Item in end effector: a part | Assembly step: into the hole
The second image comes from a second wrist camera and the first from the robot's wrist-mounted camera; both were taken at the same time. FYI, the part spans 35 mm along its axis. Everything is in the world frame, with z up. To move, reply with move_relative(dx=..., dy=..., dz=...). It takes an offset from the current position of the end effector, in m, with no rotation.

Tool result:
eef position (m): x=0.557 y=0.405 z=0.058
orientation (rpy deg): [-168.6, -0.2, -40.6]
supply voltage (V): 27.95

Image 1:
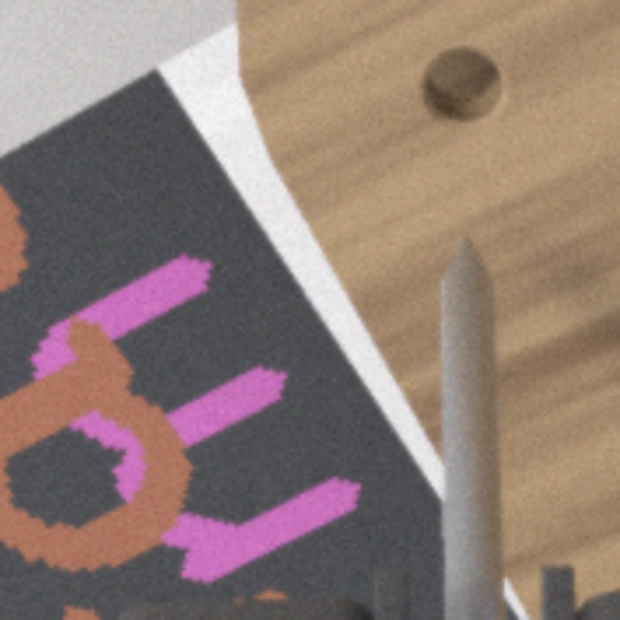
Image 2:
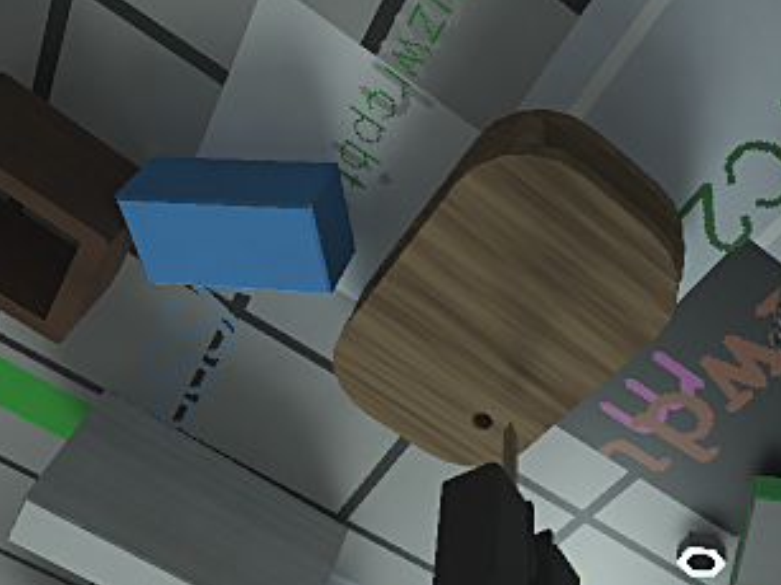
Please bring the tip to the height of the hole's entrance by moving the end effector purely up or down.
move_relative(dx=0.000, dy=0.000, dz=-0.003)

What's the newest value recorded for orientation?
[-168.6, -0.2, -40.6]
